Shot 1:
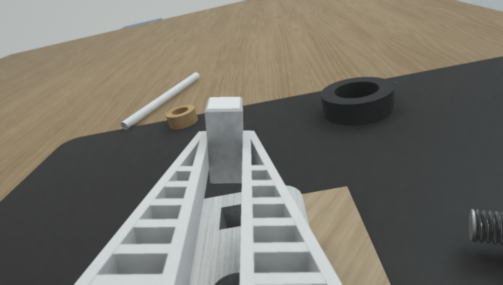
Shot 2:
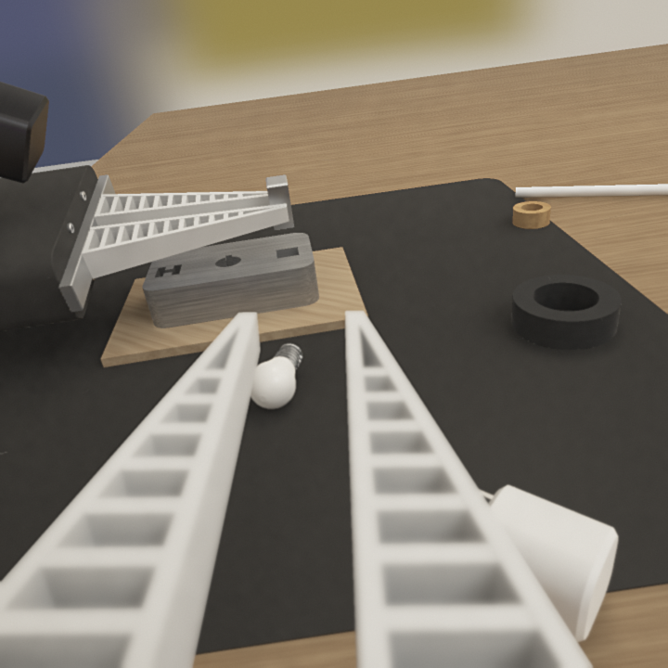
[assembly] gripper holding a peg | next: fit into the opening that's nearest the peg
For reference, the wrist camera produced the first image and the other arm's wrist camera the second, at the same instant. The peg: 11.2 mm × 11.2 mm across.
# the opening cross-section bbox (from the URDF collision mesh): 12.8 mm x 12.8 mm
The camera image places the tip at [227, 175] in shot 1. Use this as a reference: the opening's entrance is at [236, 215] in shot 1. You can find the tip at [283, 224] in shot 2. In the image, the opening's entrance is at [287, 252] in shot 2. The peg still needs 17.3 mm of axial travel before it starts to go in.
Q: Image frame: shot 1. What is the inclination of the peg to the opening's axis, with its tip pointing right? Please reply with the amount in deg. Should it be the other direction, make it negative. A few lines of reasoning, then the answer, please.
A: Tip at [227, 175]
20 mm back along its center line: [225, 122]
If it were straight, that would be at [213, 124]
The difference has a component of 12.2 px right
At about 3.12 px/mm, that's 12.2 / 3.12 = 3.9 mm
Its back end leans asin(3.9 / 20) = 11° that way, so its tip points left
So: -11
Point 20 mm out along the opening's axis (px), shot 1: [223, 170]
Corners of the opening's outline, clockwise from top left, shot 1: [221, 207], [253, 201], [254, 224], [218, 230]
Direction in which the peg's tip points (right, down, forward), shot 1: [0.01, 0.88, 0.47]
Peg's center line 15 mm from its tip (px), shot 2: [279, 200]
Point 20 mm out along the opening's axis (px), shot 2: [281, 219]
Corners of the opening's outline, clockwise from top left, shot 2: [276, 250], [297, 246], [299, 254], [276, 258]
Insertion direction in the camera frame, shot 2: [0.12, 0.86, 0.50]
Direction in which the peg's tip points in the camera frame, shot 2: [0.09, 0.74, 0.66]
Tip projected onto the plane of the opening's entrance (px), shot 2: [288, 252]
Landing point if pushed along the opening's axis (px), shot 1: [238, 213]
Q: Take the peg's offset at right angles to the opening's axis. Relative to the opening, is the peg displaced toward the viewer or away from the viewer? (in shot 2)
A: Toward the viewer
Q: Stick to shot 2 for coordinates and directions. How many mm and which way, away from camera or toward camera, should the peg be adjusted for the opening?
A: 0.8 mm away from the camera.
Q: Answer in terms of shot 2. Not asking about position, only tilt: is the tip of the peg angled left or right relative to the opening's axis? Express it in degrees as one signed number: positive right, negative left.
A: 0
